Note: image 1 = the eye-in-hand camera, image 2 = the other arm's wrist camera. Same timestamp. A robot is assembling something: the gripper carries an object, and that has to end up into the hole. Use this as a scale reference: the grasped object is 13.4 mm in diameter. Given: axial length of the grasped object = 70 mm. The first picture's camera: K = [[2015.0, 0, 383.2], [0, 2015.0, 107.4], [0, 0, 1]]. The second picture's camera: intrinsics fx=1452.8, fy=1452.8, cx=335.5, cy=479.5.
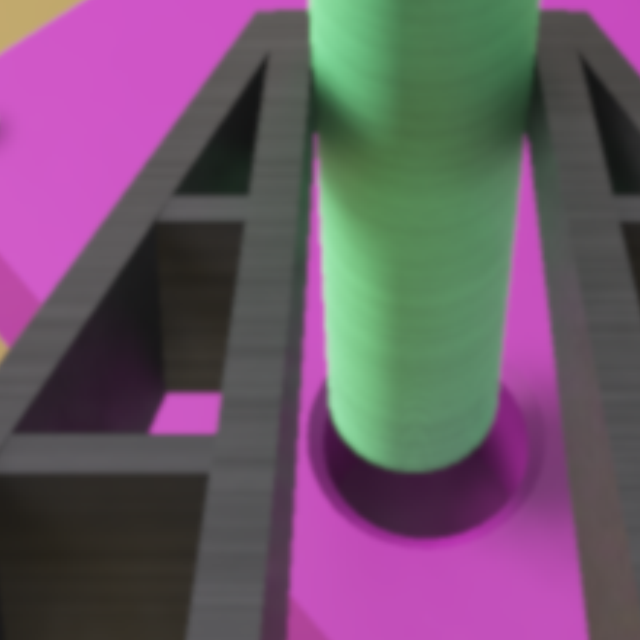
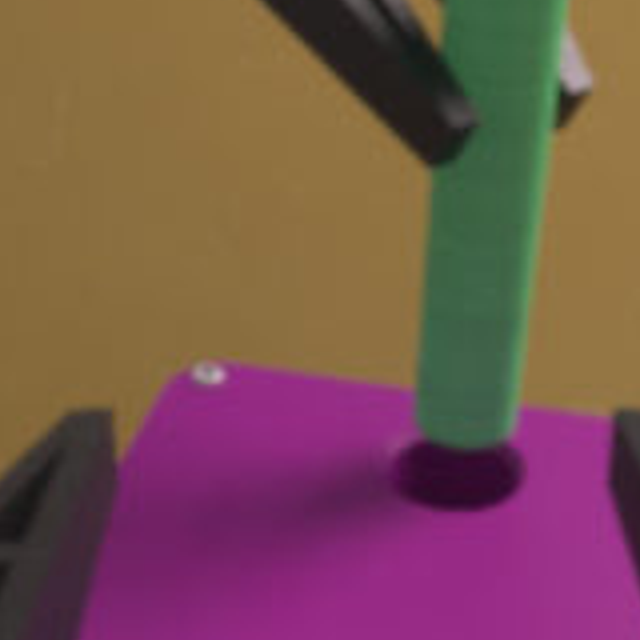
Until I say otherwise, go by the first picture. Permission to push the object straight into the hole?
Yes. It's lined up and straight, so push it straight in.
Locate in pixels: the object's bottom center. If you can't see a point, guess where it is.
[413, 393]
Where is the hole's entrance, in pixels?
[425, 435]
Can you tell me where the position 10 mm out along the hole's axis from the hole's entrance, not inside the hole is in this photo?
[428, 382]
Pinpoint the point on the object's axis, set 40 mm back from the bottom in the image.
[421, 117]
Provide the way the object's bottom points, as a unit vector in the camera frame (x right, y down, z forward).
[0.00, 0.56, 0.83]
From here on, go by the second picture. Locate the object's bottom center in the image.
[464, 417]
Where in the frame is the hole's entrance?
[452, 466]
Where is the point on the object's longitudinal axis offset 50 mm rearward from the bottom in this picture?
[500, 44]
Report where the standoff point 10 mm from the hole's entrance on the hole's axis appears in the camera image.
[458, 404]
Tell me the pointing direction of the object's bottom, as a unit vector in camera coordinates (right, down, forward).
[-0.03, 0.80, 0.60]
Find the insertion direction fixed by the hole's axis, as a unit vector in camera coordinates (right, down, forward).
[-0.03, 0.80, 0.60]
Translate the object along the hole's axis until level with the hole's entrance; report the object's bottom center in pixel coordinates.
[459, 464]
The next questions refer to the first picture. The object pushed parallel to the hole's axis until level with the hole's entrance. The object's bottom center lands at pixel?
[412, 433]
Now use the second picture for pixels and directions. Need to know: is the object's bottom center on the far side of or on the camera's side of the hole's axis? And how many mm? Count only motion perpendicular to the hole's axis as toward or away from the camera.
Far side, 0.6 mm
